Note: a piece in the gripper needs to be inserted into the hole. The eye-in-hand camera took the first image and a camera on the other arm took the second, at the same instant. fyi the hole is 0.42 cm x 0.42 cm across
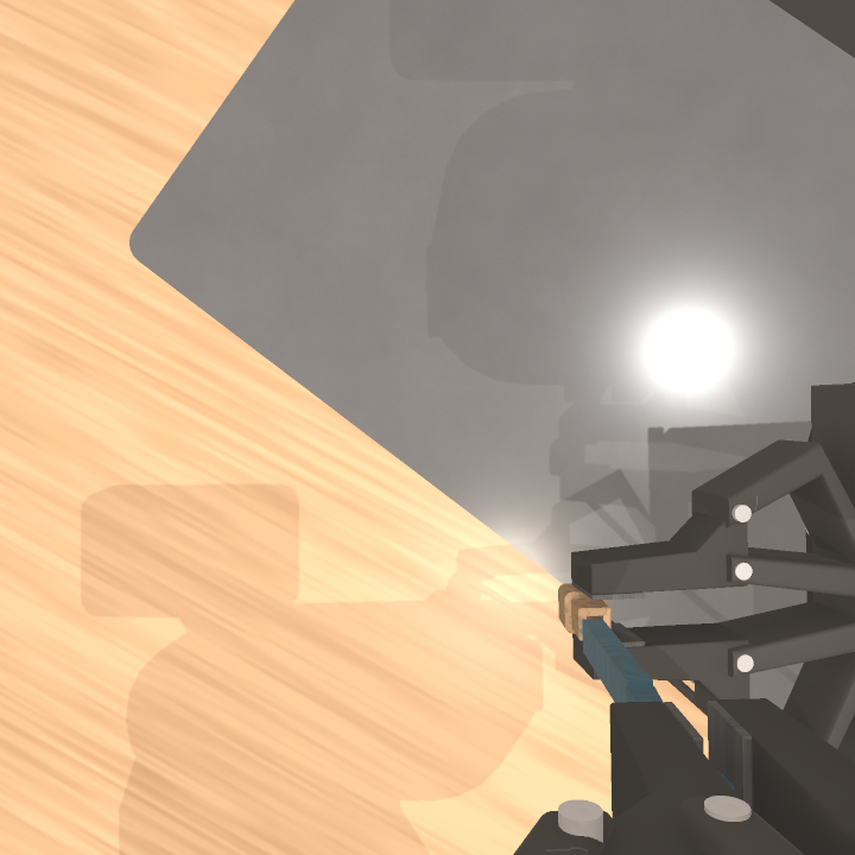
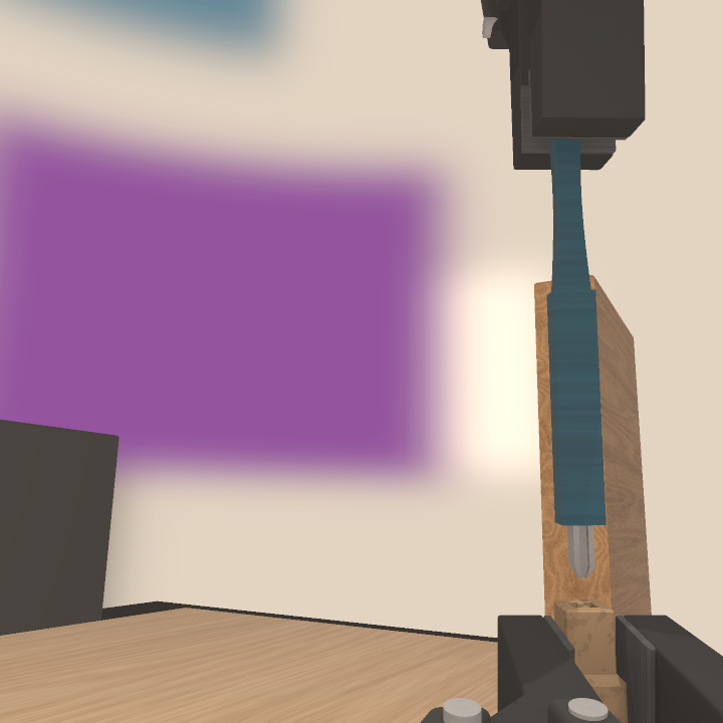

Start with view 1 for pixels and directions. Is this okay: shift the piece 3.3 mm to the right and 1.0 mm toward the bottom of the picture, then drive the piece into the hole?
Yes. It's already straight, so go ahead.

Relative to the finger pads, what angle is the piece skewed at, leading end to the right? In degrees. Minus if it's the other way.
0

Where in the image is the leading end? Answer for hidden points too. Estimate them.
(585, 624)

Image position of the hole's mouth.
(595, 624)

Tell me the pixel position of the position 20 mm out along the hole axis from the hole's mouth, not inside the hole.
(613, 647)

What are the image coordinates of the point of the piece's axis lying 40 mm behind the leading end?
(623, 678)

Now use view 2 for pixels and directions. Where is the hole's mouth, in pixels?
(582, 604)

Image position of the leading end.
(582, 577)

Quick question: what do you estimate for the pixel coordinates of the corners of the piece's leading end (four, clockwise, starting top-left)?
(576, 576), (585, 576), (587, 578), (579, 578)

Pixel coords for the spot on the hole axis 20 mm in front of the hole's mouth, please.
(578, 489)

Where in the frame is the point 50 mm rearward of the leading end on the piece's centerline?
(571, 306)

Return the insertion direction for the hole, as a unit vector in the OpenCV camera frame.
[0.00, 0.99, -0.11]

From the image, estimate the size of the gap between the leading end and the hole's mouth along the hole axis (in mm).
4.0 mm

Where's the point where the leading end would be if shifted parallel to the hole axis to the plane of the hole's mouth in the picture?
(583, 599)

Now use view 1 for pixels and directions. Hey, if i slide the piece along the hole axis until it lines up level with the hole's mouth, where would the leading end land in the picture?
(582, 620)
